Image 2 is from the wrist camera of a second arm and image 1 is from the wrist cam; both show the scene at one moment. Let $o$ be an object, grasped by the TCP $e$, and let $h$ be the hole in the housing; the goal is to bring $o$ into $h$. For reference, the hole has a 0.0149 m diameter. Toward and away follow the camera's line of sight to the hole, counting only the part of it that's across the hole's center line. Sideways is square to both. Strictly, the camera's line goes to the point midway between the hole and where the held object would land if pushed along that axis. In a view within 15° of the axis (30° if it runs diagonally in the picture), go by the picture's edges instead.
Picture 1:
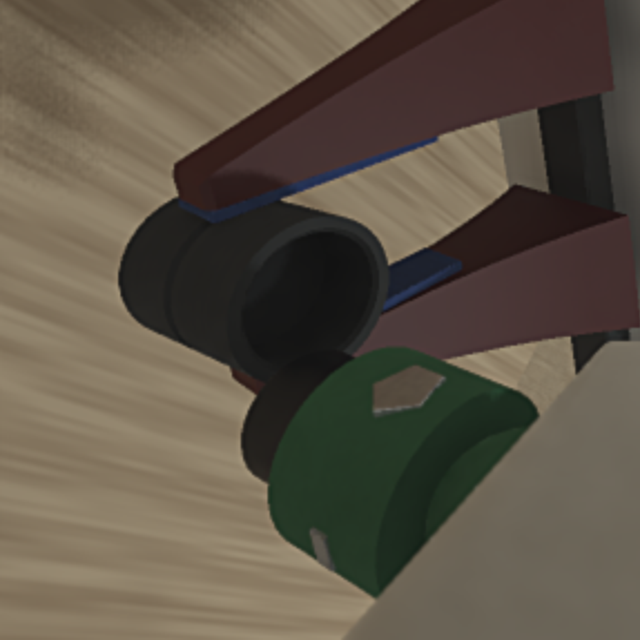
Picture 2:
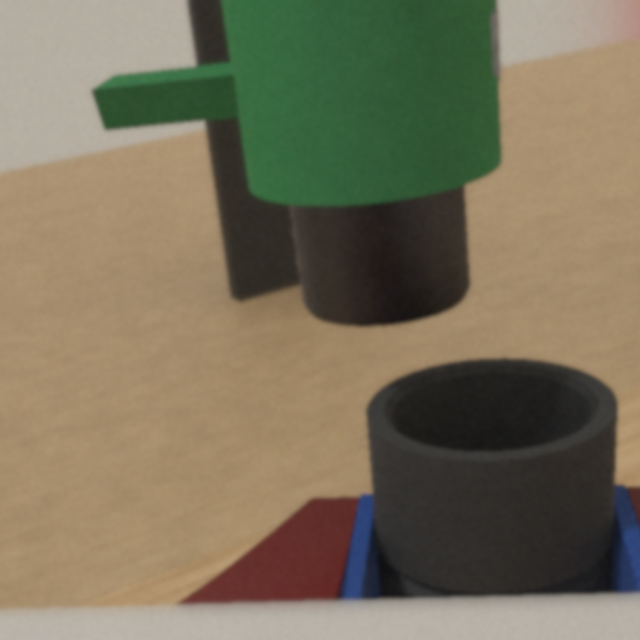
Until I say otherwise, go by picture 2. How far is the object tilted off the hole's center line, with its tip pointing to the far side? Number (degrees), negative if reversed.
-0.1

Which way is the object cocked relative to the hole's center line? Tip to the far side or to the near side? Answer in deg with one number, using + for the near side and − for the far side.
0.1

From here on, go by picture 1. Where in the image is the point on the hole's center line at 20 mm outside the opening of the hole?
(438, 343)

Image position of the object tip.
(304, 413)

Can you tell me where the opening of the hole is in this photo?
(315, 299)

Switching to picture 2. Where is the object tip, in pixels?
(386, 298)

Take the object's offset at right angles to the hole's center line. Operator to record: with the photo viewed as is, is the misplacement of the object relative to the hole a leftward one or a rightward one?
Leftward

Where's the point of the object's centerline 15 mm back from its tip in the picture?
(367, 97)

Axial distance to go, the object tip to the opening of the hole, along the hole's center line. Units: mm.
6.2 mm

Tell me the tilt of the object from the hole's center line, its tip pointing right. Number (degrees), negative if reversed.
1.6

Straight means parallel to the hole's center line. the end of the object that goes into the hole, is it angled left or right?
right

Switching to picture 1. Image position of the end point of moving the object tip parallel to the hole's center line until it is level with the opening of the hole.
(268, 396)

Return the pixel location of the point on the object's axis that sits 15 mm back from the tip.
(401, 462)

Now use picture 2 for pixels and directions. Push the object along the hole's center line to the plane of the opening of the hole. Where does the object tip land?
(391, 372)

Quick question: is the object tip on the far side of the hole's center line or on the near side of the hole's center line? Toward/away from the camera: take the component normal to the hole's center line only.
Far side

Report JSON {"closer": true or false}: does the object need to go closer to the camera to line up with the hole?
{"closer": true}

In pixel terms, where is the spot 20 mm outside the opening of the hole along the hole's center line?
(483, 127)

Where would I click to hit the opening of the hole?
(490, 404)

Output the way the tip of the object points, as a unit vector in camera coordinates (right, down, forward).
[0.11, 0.86, 0.49]

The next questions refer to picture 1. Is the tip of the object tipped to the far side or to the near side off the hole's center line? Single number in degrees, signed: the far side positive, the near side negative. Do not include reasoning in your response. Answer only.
-1.2

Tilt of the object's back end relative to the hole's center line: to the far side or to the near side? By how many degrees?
1.2° to the far side
